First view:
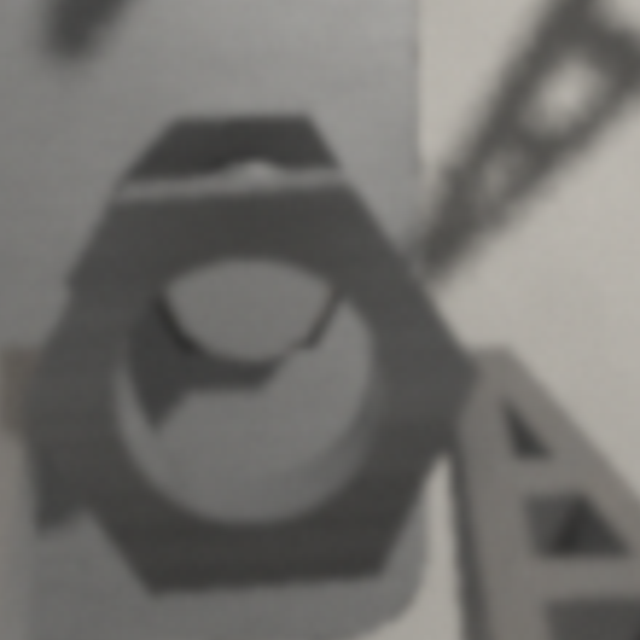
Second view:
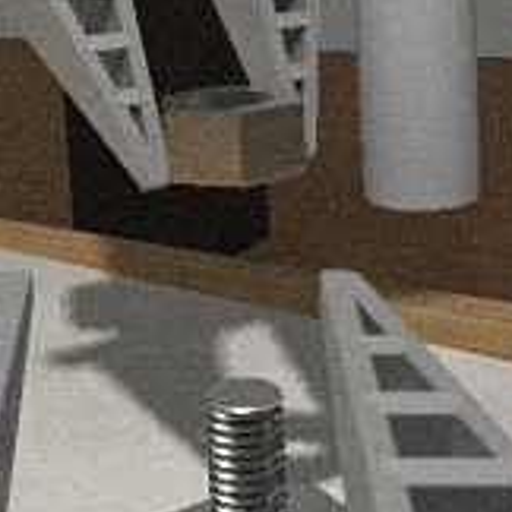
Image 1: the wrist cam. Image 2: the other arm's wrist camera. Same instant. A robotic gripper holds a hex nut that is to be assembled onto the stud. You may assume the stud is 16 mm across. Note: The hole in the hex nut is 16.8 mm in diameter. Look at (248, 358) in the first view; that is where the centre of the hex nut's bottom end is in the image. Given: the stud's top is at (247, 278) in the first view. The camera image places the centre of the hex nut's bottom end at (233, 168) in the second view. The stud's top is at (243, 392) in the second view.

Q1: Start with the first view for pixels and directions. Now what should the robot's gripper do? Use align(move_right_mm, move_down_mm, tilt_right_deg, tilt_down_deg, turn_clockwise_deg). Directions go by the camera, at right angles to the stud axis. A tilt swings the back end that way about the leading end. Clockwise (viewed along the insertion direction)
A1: align(0.1, 0.0, 0, 0, 0)
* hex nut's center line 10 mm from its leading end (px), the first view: (249, 383)
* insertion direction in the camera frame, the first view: [0.00, -0.01, 1.00]
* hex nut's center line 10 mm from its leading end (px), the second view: (230, 117)
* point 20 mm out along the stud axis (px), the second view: (238, 296)
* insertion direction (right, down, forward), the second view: [0.06, 0.98, 0.19]
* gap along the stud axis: 46 mm
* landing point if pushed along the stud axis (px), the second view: (243, 392)
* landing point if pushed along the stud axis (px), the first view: (246, 278)
